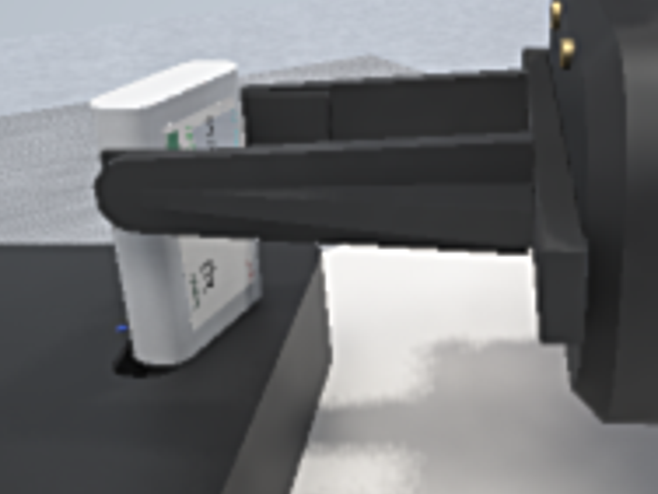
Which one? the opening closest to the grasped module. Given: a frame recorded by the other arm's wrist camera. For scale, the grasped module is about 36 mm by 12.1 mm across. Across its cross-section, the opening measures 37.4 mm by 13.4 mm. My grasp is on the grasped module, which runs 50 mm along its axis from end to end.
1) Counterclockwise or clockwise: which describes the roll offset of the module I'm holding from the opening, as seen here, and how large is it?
Clockwise, 16°.
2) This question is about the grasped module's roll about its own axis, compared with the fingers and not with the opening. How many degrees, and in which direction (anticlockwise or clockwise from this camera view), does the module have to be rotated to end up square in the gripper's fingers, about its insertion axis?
16°, anticlockwise
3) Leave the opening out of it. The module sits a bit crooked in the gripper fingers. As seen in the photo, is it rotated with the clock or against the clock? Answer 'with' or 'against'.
with
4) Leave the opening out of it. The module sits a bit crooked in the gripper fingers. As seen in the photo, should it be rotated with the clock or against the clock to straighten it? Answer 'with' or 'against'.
against
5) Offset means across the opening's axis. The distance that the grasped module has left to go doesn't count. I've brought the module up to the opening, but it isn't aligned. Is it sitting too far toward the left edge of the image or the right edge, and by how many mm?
The right edge, 6.3 mm
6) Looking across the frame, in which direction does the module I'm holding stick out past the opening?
To the right.
